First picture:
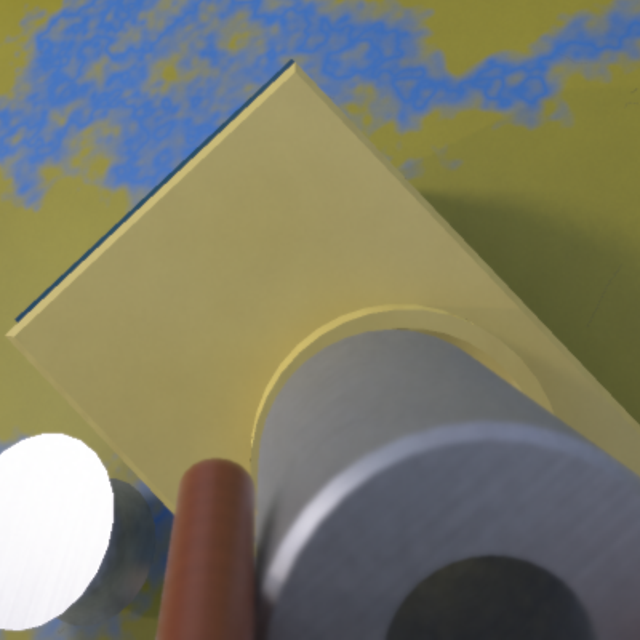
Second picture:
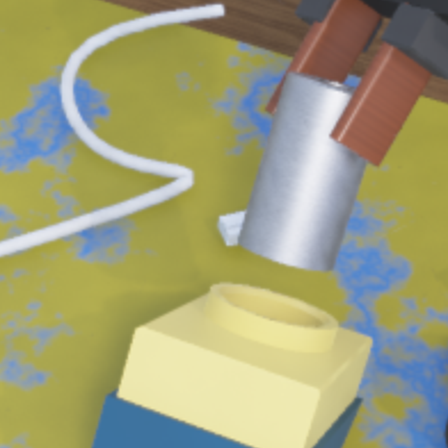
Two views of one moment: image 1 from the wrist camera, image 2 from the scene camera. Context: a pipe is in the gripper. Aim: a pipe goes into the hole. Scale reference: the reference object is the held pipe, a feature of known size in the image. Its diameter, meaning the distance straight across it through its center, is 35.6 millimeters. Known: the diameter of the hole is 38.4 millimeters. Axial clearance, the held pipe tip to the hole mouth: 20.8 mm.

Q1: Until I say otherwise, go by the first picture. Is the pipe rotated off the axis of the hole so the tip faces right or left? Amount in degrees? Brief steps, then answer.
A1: Tip at (392,463)
50 mm back along its center line: (461,605)
If it were straight, that would be at (465,603)
The difference has a component of 3.4 px left
At about 11.66 px/mm, that's 3.4 / 11.66 = 0.3 mm
Its back end leans asin(0.3 / 50) = 0° that way
=> 0°

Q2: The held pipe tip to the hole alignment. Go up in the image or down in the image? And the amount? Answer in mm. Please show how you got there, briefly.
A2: Tip at (392,463), hole at (407,466)
Gap along the axis ≈ 20.8 mm
Pushed straight in, it lands at (375,430)
Its miss has a component of 36.1 px up in the image
Scale that way ≈ 6.58 px/mm
Offset = 36.1 / 6.58 = 5.5 mm
=> 5.5 mm down
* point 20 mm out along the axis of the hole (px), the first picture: (428,503)
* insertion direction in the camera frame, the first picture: [-0.03, 0.03, 1.00]
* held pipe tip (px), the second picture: (285,254)
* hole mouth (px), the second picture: (274,305)
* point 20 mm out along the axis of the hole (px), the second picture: (290,254)
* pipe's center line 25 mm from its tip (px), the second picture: (306,187)
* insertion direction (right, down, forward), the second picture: [-0.26, 0.94, 0.23]
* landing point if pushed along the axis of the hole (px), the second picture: (269,308)
